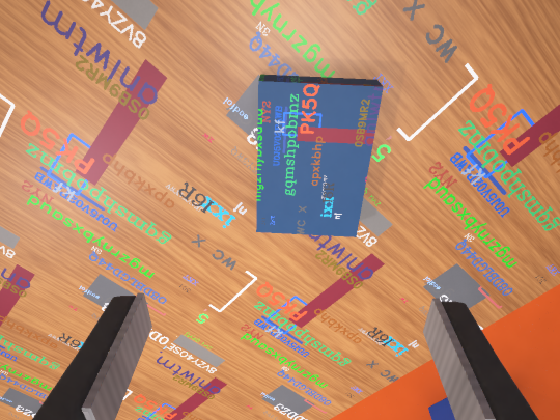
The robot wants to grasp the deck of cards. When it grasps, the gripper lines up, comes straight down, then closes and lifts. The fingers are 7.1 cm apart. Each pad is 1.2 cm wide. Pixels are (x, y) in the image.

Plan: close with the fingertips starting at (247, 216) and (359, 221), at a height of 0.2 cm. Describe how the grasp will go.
It's held firmly, and lifts cleanly.
